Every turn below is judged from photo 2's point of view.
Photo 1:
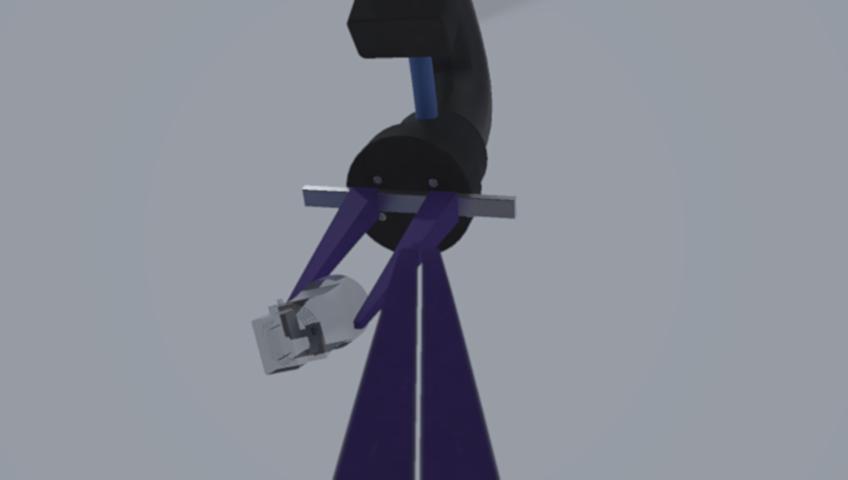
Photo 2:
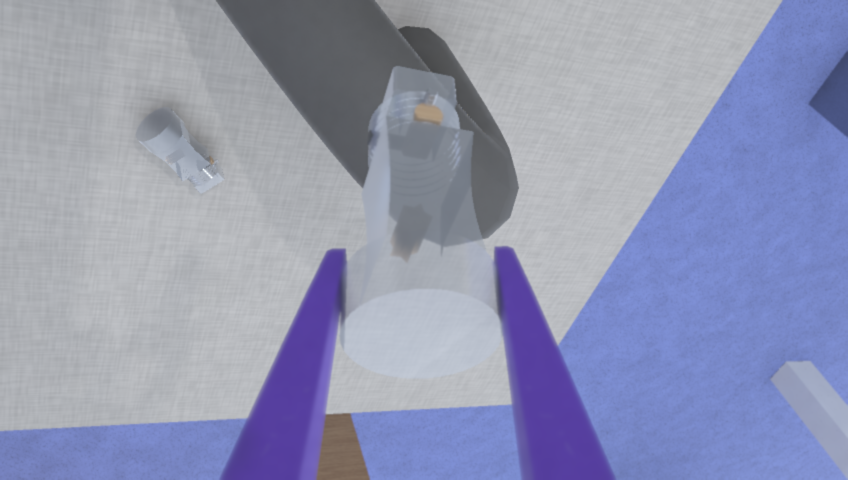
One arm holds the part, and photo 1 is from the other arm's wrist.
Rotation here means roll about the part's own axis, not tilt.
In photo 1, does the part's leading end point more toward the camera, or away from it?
toward

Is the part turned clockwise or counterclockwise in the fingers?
clockwise

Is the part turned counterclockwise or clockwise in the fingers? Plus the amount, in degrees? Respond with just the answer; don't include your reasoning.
16° clockwise
